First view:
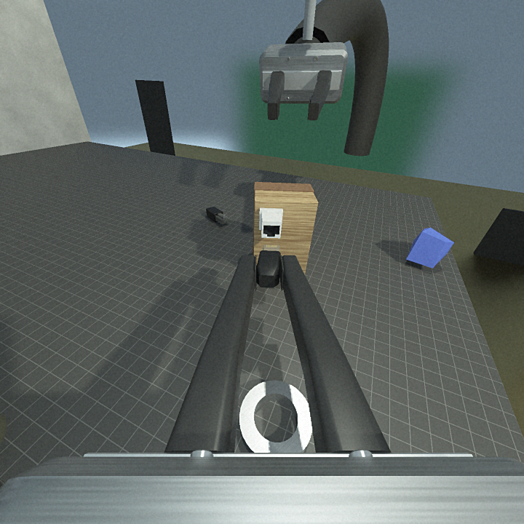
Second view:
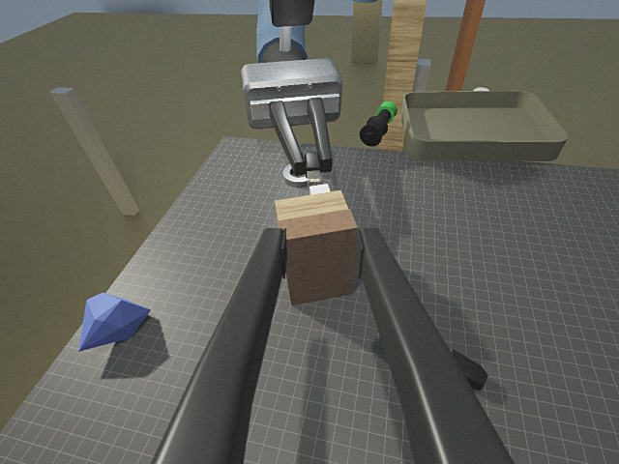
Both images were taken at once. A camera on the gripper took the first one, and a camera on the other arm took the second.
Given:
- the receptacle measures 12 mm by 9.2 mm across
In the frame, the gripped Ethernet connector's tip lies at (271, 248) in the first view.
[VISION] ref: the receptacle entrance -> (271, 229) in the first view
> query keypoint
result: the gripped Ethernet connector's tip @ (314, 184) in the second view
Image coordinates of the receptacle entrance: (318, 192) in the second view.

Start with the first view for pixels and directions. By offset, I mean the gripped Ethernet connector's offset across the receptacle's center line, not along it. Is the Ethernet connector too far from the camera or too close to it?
Too far from the camera, by 6 mm.
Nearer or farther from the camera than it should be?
farther
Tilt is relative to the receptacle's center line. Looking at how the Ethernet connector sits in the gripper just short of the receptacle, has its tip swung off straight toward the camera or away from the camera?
Its tip has swung 6° away from the camera.
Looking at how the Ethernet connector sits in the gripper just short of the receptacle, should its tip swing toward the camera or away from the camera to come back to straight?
Its tip should swing 6° toward the camera.
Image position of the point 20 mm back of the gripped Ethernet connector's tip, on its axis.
(269, 262)
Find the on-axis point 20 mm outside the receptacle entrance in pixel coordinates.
(272, 243)
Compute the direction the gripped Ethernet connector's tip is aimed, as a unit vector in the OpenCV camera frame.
[0.10, -0.50, 0.86]
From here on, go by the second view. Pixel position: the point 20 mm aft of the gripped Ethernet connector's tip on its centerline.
(313, 169)
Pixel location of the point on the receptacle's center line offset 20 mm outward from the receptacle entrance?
(314, 178)
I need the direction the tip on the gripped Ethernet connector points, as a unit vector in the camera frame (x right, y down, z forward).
[0.08, 0.78, -0.62]
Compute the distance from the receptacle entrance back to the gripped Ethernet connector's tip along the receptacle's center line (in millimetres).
18
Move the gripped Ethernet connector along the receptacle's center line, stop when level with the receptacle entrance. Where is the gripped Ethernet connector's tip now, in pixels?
(319, 197)
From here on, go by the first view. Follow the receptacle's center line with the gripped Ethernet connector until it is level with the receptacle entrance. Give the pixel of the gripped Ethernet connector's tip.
(270, 236)
